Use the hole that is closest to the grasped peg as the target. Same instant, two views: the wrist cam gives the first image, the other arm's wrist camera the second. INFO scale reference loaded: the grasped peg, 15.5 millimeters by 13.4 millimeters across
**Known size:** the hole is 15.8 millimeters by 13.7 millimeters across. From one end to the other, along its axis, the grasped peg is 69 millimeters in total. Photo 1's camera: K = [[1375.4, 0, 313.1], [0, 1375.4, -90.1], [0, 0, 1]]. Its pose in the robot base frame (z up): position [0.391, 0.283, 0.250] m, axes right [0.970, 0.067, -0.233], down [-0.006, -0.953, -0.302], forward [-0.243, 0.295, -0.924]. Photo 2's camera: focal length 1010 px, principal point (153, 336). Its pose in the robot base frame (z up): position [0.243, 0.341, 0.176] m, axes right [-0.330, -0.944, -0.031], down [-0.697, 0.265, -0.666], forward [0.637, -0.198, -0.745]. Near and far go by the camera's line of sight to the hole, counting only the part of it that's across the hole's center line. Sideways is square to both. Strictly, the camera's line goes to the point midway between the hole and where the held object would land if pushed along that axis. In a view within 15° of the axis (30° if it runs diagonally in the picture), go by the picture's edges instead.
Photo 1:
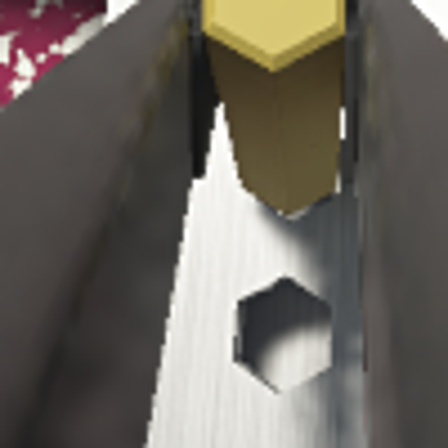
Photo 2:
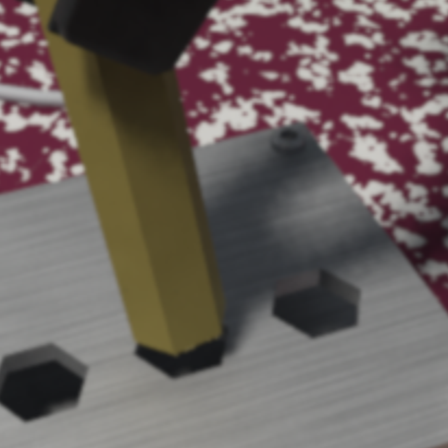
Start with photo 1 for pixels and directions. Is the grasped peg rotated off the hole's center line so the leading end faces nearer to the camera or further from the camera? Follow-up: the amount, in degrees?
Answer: Further, 9 degrees
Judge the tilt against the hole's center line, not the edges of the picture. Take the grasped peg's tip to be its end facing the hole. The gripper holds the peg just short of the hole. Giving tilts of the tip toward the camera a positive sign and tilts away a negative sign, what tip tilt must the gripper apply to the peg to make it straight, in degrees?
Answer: +9°
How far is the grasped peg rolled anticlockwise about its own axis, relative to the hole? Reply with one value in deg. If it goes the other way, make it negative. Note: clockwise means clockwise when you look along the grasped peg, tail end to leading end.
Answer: 4
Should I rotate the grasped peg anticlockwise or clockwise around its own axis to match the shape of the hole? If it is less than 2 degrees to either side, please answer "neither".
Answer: Clockwise
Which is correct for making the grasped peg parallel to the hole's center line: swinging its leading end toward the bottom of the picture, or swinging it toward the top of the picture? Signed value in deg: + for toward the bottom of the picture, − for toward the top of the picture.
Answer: -11
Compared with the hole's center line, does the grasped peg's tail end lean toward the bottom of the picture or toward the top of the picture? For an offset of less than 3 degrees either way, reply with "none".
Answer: Up
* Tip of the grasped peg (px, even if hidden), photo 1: (289, 162)
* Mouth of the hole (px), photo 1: (294, 165)
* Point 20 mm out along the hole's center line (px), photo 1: (255, 145)
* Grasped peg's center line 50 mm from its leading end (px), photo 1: (280, 51)
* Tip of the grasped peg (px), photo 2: (181, 326)
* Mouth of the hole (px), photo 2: (181, 340)
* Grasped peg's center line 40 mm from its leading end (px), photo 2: (120, 85)
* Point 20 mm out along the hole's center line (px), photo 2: (180, 245)
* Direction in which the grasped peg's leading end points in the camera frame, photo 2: [0.21, 0.77, 0.60]
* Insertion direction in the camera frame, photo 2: [0.03, 0.67, 0.74]
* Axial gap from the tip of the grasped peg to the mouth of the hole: 3 mm
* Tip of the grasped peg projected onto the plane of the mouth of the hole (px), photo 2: (181, 340)
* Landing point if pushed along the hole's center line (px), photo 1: (294, 165)
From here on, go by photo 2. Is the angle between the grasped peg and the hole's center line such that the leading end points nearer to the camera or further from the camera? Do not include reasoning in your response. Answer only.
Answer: Nearer
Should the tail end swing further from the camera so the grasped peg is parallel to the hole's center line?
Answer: No
